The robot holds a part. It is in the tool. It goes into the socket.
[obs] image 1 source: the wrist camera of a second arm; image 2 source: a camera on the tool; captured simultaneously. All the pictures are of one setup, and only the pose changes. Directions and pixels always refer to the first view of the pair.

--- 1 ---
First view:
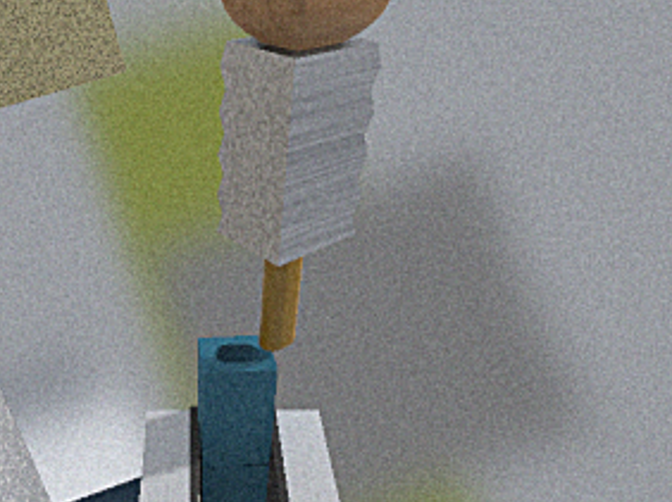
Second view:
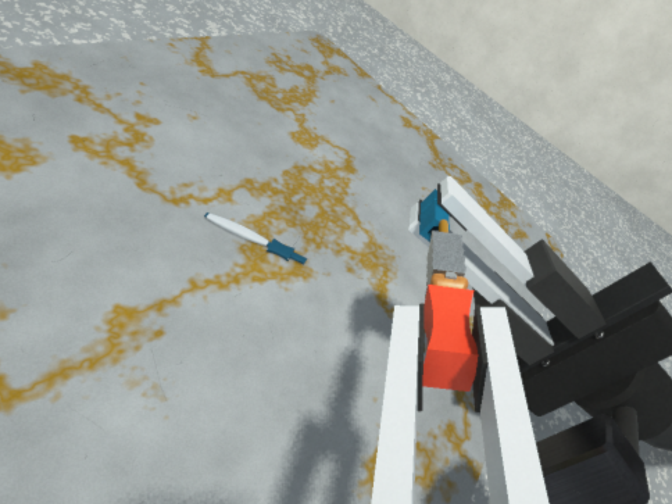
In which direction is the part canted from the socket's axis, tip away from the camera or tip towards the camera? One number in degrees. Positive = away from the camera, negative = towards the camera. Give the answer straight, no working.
0.0
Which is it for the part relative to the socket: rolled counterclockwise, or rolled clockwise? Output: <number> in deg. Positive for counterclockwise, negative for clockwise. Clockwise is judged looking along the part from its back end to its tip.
+32.8
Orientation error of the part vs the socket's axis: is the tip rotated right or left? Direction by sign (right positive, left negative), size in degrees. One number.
0.0
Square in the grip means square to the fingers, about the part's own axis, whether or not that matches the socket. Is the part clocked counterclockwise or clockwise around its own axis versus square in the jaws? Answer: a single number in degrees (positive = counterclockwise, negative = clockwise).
-8.3
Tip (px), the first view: (276,341)
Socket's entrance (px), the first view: (236,353)

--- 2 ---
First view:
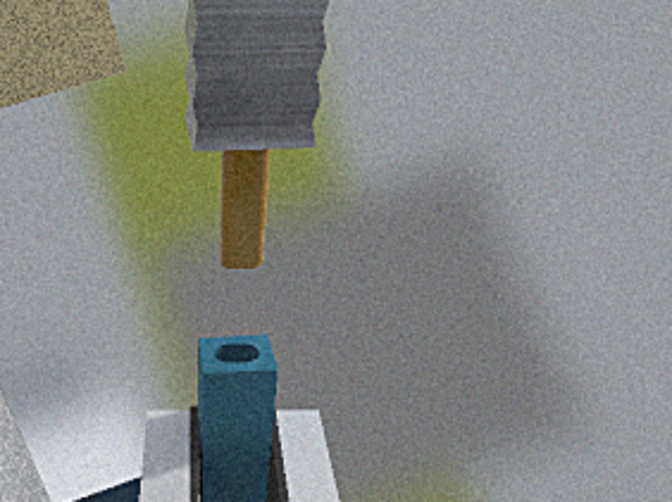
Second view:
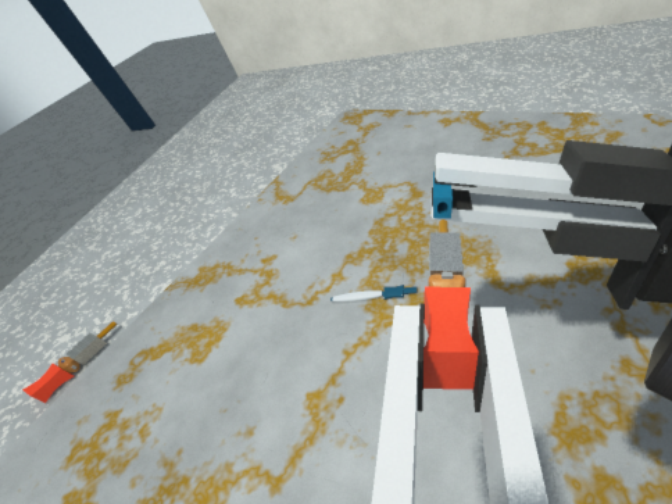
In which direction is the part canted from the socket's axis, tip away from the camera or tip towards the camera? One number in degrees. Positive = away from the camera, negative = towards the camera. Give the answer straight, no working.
0.0
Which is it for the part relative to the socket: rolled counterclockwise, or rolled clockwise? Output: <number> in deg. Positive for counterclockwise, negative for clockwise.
0.0
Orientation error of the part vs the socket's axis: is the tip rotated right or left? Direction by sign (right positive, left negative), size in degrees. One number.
0.0
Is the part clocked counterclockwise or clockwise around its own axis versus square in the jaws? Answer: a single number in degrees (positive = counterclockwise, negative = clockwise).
0.0
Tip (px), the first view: (240,262)
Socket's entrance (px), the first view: (236,353)

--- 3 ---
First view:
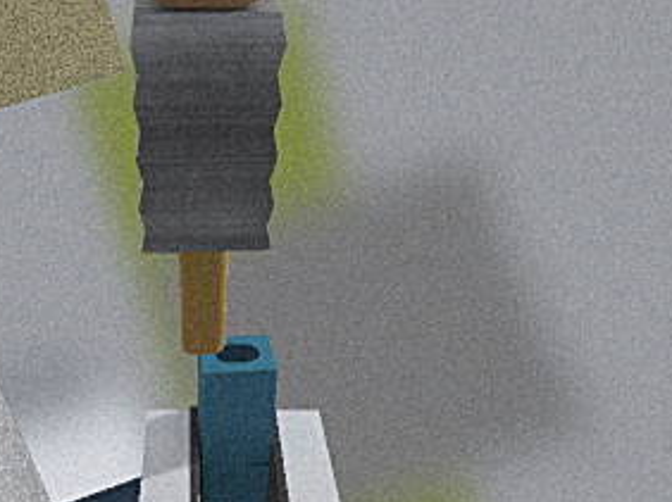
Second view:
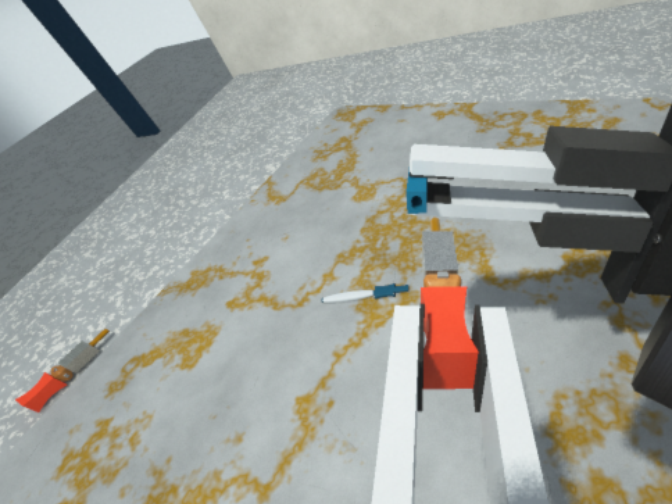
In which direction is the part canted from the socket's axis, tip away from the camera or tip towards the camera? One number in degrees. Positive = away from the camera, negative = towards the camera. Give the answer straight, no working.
+2.6
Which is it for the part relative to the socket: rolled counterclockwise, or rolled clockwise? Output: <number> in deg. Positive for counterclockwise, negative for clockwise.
-2.1
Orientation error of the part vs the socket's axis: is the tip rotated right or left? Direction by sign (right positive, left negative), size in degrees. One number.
0.0
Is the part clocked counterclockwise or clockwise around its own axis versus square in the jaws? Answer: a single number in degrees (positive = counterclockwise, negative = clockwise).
0.0
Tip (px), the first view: (202,345)
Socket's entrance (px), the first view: (236,353)

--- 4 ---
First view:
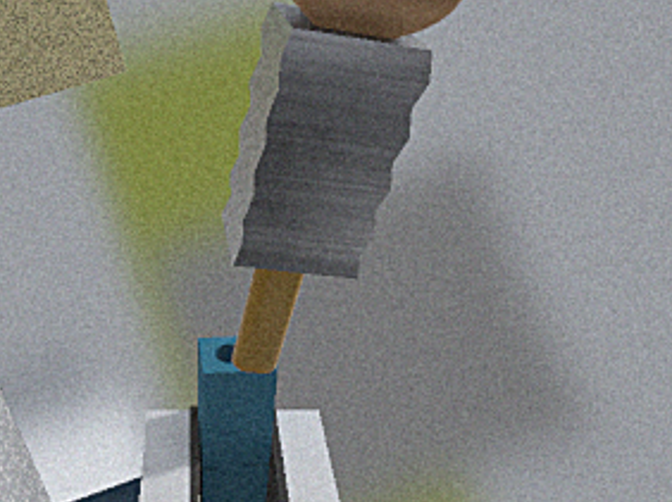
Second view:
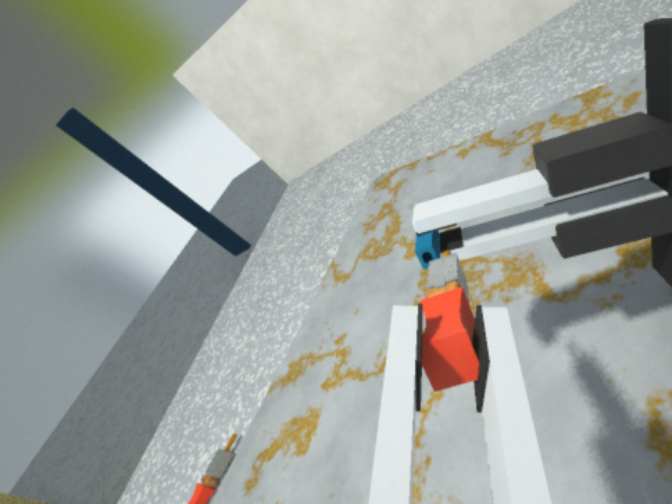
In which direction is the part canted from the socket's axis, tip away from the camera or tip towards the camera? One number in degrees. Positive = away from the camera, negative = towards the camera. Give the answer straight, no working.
+0.7
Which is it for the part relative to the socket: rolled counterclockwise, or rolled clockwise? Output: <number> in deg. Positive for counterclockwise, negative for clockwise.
-1.0
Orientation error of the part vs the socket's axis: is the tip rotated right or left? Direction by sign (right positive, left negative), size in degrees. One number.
-9.4
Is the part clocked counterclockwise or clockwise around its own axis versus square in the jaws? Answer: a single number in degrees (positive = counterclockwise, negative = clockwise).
+22.2
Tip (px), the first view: (253,363)
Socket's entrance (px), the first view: (236,353)
